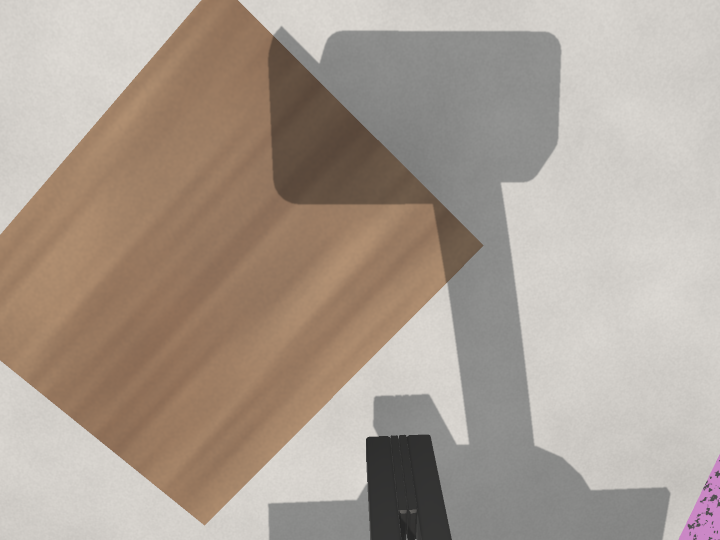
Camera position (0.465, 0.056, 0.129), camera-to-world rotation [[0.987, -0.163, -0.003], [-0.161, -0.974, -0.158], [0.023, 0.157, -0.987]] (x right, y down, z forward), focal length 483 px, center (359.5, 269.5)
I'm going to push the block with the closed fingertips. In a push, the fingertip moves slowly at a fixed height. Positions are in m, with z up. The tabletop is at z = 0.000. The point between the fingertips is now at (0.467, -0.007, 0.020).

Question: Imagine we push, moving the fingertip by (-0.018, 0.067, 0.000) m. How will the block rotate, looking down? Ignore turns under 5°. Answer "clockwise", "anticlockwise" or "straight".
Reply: anticlockwise

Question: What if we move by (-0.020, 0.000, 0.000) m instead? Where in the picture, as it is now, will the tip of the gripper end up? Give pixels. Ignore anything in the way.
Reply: (317, 461)
